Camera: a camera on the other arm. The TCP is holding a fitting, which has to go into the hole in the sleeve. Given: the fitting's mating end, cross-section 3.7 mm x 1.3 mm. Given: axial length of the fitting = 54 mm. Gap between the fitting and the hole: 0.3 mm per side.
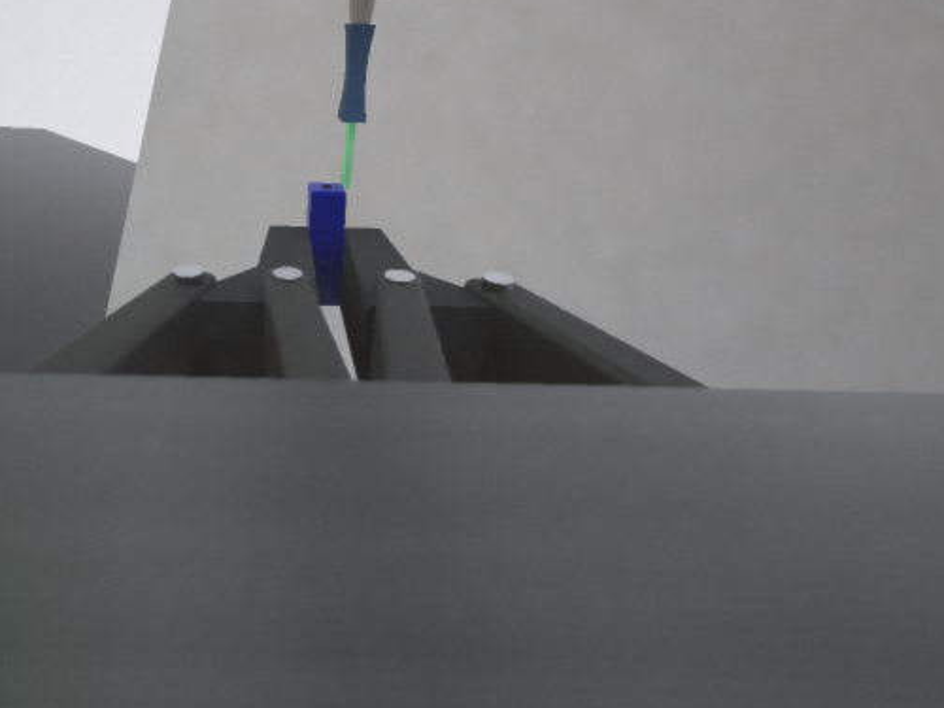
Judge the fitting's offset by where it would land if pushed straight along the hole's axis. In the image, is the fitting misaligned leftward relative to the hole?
No
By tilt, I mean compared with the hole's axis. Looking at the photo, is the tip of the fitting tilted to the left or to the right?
To the left.
